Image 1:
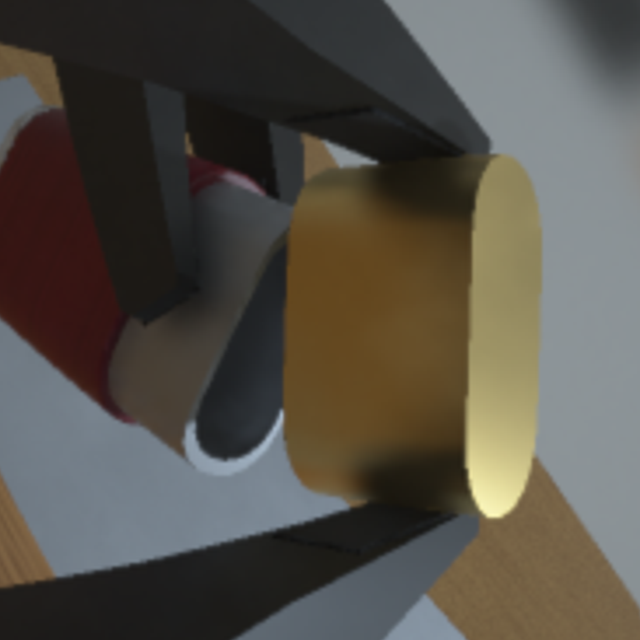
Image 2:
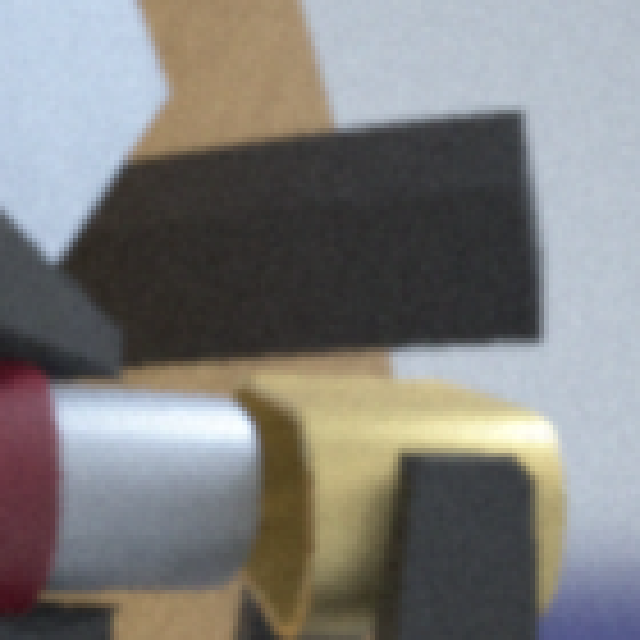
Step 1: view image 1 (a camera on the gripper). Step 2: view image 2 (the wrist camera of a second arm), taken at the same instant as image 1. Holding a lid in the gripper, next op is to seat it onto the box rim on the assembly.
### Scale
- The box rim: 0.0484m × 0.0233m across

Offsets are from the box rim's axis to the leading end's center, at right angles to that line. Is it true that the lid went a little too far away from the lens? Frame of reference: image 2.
No
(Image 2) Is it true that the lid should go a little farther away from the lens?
Yes
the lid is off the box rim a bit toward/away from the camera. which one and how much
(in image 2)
toward, 8 mm
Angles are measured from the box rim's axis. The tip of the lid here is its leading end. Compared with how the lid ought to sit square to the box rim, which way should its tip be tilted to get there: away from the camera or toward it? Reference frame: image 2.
Toward it
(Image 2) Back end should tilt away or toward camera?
away
